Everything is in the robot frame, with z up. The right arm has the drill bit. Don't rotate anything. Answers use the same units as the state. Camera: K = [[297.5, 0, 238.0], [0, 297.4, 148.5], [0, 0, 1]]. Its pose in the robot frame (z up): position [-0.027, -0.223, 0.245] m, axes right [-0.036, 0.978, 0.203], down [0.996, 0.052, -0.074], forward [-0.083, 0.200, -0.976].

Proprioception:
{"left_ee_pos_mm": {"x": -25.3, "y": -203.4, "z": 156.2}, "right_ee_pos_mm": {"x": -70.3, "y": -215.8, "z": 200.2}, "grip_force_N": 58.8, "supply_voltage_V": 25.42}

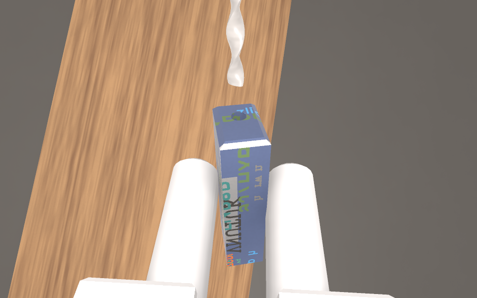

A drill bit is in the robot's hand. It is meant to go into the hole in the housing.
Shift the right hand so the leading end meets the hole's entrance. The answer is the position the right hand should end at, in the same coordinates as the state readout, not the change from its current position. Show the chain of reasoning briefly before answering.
Now at {"x": -70.3, "y": -215.8, "z": 200.2}
Move by {"x": 5.0, "y": 3.2, "z": -11.0}
x: -70.3 + 5.0 = -65.3
y: -215.8 + 3.2 = -212.6
z: 200.2 - 11.0 = 189.2
Answer: {"x": -65.3, "y": -212.6, "z": 189.2}
